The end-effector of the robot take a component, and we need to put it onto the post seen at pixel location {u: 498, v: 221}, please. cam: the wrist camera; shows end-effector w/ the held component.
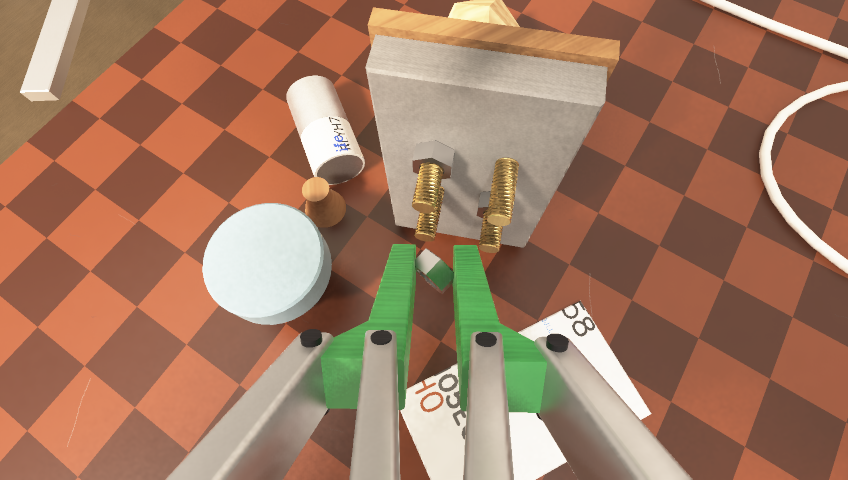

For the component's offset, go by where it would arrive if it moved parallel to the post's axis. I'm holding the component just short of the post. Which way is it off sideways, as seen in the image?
Left.

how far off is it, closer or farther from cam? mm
farther, 7.4 mm

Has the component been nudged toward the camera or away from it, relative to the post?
Away from it

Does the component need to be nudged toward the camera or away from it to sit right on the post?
Toward it

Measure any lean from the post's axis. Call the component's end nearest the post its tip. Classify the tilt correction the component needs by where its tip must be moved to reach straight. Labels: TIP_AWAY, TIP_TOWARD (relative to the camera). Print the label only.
TIP_AWAY

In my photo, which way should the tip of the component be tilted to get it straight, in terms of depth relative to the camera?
Away from the camera

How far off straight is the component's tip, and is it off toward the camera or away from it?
5°, toward the camera

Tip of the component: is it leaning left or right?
Right.

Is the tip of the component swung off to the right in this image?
Yes.

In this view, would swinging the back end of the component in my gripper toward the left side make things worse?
Yes
